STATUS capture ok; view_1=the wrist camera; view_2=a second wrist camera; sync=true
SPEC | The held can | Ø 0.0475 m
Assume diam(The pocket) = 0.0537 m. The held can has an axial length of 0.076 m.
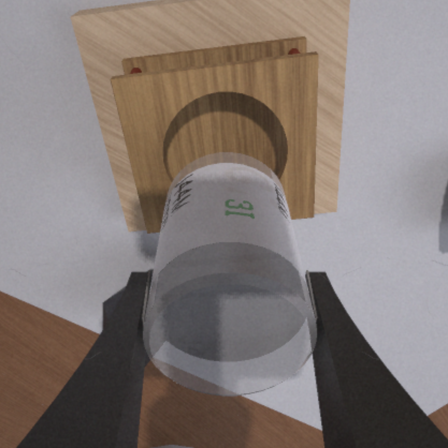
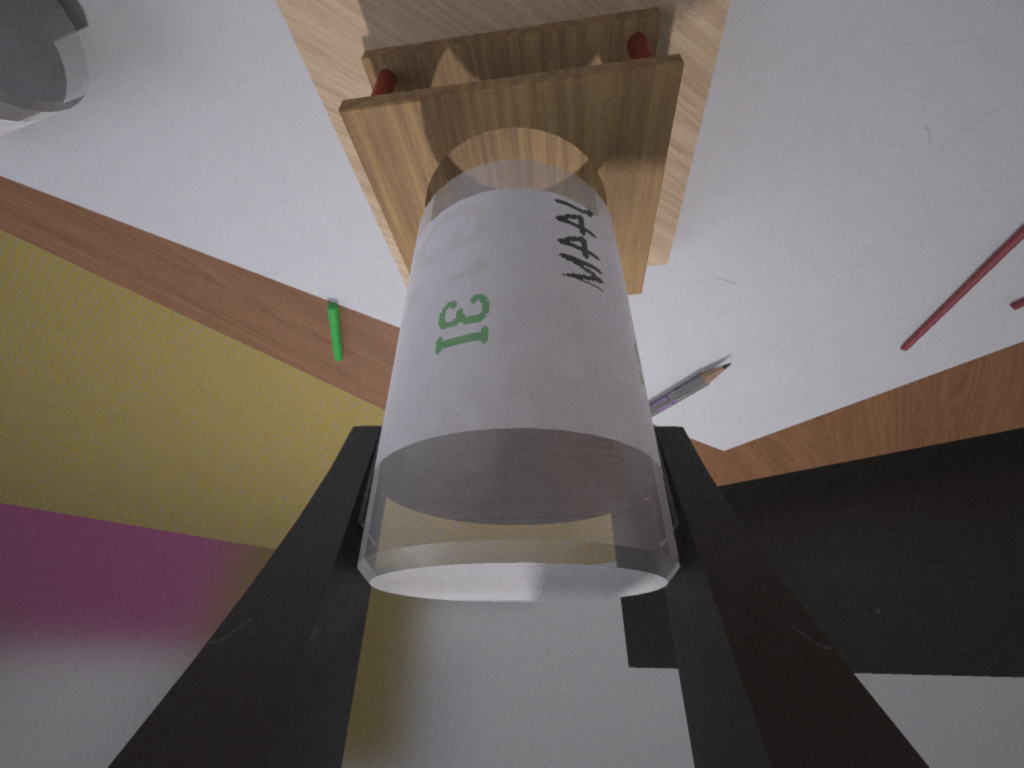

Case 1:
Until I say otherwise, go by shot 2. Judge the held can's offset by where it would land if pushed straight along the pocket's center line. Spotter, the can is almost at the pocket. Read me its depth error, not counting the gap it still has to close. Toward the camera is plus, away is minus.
+10.5 mm
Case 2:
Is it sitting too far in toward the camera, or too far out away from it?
Too far in toward the camera
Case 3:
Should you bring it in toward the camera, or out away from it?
Out away from it
